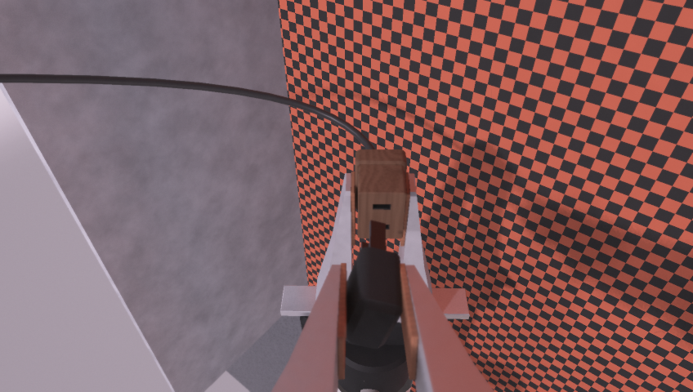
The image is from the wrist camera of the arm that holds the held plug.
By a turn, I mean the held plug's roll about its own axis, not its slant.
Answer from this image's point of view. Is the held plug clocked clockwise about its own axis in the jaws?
Yes
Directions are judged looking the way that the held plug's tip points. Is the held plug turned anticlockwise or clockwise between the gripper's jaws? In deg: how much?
Clockwise, 16 degrees
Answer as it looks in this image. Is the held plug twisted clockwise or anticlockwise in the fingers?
Clockwise
